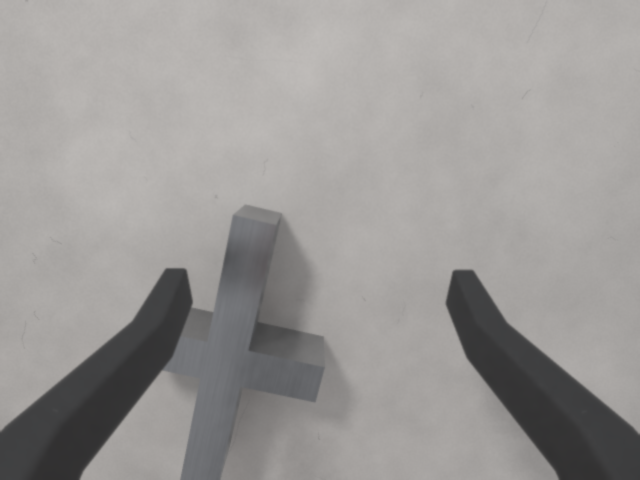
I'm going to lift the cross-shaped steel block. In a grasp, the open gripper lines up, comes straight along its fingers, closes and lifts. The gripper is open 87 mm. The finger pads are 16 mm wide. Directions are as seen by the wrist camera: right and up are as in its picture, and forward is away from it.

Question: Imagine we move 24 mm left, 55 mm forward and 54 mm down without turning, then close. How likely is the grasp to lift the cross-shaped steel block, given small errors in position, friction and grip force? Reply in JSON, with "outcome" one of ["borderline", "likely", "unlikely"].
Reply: {"outcome": "likely"}
